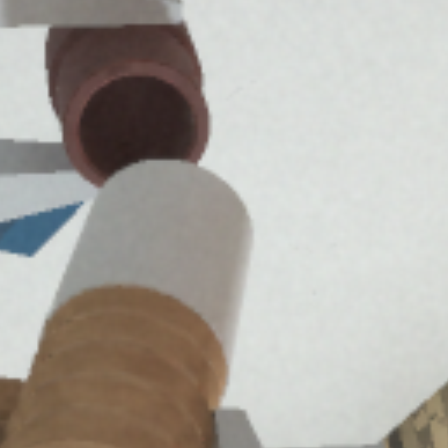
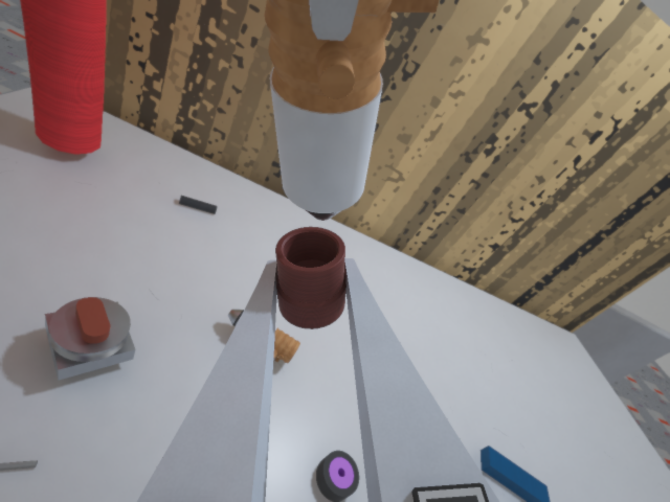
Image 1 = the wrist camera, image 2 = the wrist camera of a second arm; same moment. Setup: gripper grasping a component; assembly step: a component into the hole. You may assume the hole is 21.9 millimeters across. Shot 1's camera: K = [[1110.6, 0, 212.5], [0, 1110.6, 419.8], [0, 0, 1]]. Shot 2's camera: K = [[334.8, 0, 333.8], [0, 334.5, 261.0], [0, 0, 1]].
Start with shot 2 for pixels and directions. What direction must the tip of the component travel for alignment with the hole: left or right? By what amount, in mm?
Left, 5 mm

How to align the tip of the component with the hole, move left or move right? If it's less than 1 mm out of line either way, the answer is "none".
Left

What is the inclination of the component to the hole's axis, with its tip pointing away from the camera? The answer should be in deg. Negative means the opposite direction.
16

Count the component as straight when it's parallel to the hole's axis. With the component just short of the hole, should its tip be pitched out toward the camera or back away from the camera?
Out toward the camera

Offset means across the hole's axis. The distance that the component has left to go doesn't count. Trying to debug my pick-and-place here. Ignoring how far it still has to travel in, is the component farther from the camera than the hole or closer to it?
Farther

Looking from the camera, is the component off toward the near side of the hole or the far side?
Far side
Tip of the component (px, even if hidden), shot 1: x=184, y=187
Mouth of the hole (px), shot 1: x=137, y=131
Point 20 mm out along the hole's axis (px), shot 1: x=150, y=185
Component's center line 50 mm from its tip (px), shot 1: x=137, y=349
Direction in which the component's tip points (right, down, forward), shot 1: [0.12, -0.65, 0.75]
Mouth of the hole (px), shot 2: x=310, y=247
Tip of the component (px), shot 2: x=322, y=211
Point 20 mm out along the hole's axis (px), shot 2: x=309, y=205
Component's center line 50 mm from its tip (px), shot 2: x=326, y=92
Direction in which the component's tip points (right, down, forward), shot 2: [-0.05, 0.51, 0.86]
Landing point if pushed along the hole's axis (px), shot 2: x=322, y=235
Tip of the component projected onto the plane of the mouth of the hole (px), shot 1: x=175, y=156
